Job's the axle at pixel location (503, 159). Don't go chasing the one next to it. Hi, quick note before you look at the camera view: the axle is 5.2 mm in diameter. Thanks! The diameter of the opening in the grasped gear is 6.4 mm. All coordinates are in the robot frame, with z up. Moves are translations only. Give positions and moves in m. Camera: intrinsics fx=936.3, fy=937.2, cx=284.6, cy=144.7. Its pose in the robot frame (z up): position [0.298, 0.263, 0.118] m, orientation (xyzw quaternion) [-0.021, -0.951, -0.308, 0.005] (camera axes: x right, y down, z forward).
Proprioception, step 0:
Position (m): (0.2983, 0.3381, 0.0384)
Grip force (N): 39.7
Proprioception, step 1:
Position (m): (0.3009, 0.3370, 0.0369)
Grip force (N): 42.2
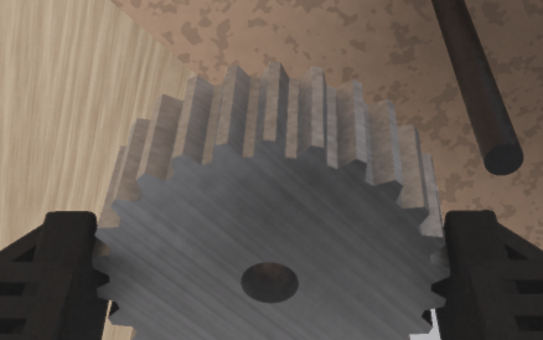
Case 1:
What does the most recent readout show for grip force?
42.2 N
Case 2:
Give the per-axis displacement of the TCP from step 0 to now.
(0.0026, -0.0011, -0.0015)
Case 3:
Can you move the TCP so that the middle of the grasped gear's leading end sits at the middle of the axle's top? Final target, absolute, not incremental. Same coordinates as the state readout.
(0.2711, 0.3388, 0.0287)
